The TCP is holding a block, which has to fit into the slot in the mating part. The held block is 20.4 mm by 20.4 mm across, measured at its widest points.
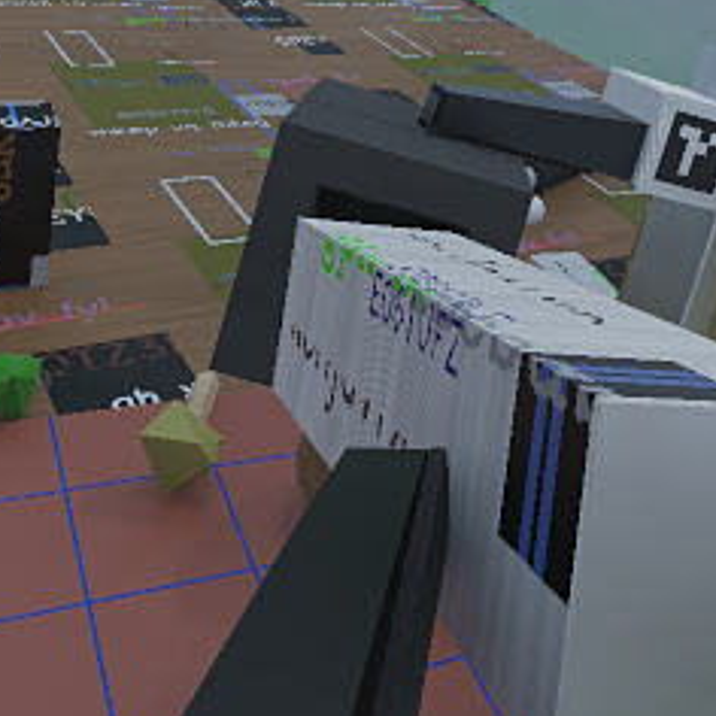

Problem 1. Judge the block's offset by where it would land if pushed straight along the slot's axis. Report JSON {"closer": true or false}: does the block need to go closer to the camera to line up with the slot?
{"closer": false}
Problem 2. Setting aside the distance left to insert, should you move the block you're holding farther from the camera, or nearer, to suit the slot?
Farther
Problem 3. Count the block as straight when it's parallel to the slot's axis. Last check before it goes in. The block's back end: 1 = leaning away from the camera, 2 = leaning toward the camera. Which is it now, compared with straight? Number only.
2
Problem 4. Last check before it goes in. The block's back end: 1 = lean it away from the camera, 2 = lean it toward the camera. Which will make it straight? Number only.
1
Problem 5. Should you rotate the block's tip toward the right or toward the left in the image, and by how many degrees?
Toward the right, 18°
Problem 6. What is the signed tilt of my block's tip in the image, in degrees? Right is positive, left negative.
-18°
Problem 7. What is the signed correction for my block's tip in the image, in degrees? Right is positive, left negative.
18°
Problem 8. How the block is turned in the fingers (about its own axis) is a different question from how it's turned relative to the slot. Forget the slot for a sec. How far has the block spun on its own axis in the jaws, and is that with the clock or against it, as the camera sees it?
9 degrees with the clock
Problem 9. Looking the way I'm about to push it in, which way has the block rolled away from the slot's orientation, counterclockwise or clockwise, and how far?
Counterclockwise, 7°.
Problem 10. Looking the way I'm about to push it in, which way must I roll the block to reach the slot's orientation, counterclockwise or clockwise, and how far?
Clockwise, 7°.
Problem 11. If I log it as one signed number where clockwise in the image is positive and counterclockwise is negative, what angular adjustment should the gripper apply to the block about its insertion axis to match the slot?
7°
